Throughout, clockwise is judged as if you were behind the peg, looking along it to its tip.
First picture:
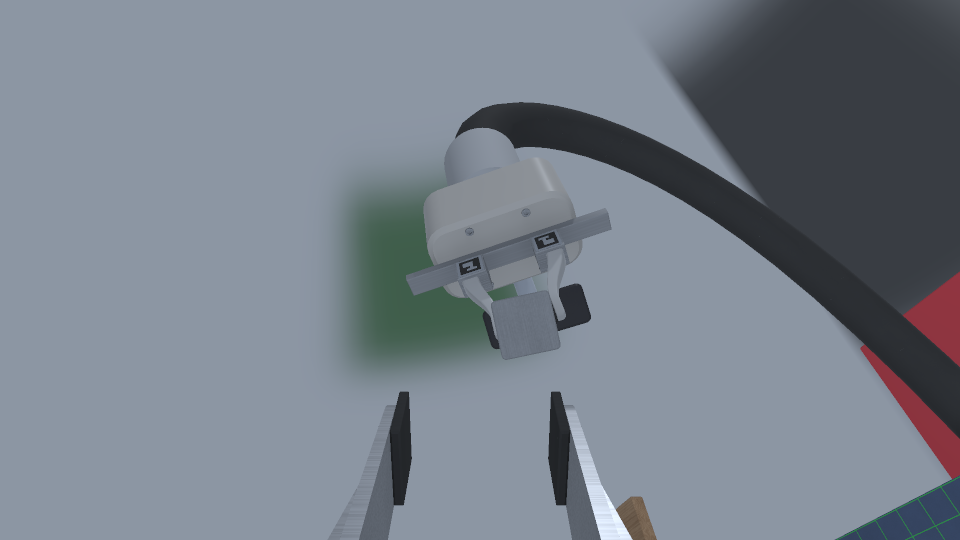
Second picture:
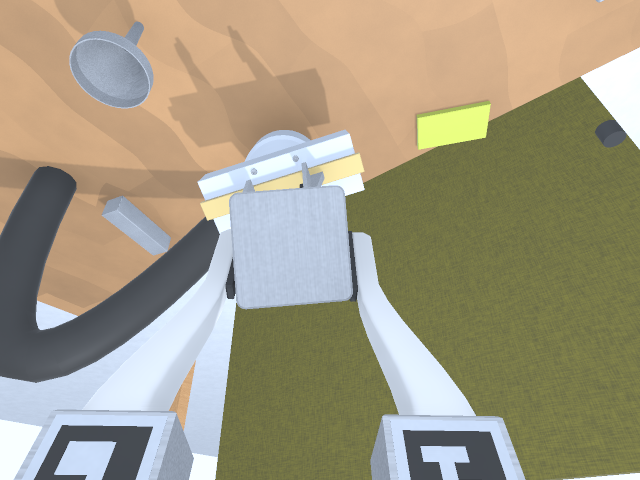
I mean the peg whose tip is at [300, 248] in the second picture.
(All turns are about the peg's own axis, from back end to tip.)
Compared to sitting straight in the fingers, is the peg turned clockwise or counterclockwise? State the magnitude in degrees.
6 deg counterclockwise
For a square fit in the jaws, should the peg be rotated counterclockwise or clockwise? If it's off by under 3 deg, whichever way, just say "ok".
Clockwise
